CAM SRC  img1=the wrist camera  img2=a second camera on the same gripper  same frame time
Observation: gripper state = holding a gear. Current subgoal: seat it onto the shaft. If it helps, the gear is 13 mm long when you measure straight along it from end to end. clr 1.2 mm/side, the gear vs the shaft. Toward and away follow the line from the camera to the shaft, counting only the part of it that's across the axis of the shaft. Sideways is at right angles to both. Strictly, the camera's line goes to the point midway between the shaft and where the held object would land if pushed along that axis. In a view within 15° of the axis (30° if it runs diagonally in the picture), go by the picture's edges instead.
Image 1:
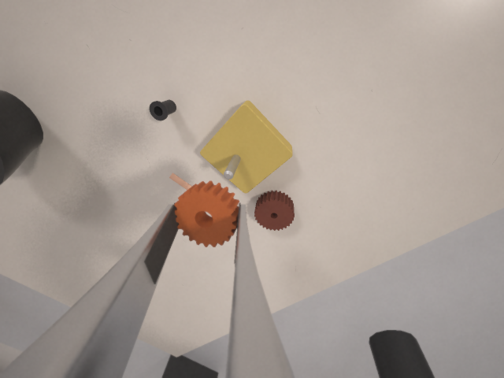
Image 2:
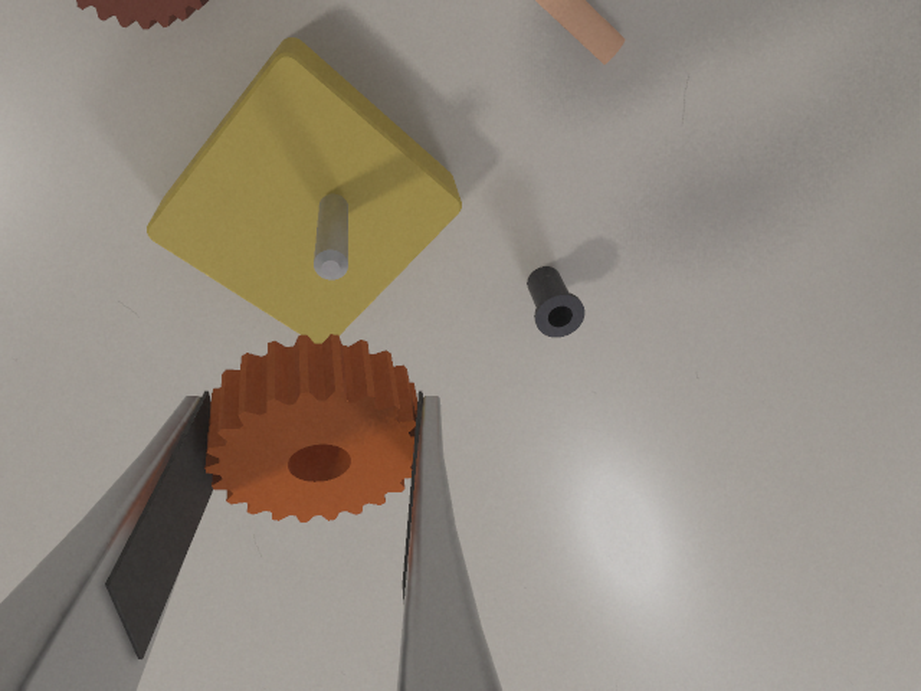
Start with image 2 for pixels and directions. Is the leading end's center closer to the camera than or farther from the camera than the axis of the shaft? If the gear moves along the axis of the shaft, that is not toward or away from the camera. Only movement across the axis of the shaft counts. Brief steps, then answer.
Image 2: leading end at (316, 406), shaft at (330, 268)
Image 1: leading end at (212, 209), shaft at (227, 176)
Let g be the gap along the axis, d the offset away from image 2's camera, and s the offset to the right in image 2
s ≈ -1.3 mm
In image 2 it looks 25.6 mm out along the axis: 0.48 g + 0.88 d + 0.01 s = 25.6
In image 1 it looks 22.5 mm out along the axis: 0.52 g - 0.82 d + 0.25 s = 22.5
Solving: g = 48.3 mm, d = 2.8 mm
Answer: farther
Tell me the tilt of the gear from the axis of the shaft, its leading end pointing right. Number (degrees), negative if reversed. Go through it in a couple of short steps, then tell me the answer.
Leading end at (316, 406)
10 mm back along its center line: (319, 449)
If it were straight, that would be at (314, 443)
The difference has a component of 5.0 px right
At about 5.83 px/mm, that's 5.0 / 5.83 = 0.9 mm
Its rear end leans asin(0.9 / 10) = 5° that way, so its leading end points left
Answer: -5
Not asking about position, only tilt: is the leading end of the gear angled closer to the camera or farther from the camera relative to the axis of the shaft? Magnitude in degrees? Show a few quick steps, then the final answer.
Leading end at (316, 406)
10 mm back along its center line: (319, 449)
If it were straight, that would be at (314, 443)
The difference has a component of 6.8 px farther from the camera
At about 4.23 px/mm, that's 6.8 / 4.23 = 1.6 mm
Its rear end leans asin(1.6 / 10) = 9° that way, so its leading end points closer to the camera
Answer: closer, 9°
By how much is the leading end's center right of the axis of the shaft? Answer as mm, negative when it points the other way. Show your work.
Leading end at (316, 406), shaft at (330, 268)
Gap along the axis ≈ 48.4 mm
Pushed straight on, it lands at (324, 279)
Its miss has a component of 5.6 px left
Scale that way ≈ 4.21 px/mm
Offset = 5.6 / 4.21 = 1.3 mm
Answer: -1.3
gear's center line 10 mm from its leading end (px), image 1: (206, 217)
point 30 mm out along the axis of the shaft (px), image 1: (218, 196)
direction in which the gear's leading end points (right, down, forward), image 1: [0.19, -0.36, 0.91]
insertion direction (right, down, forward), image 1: [0.13, -0.52, 0.84]
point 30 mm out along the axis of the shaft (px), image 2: (327, 338)
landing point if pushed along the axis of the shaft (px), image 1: (229, 173)
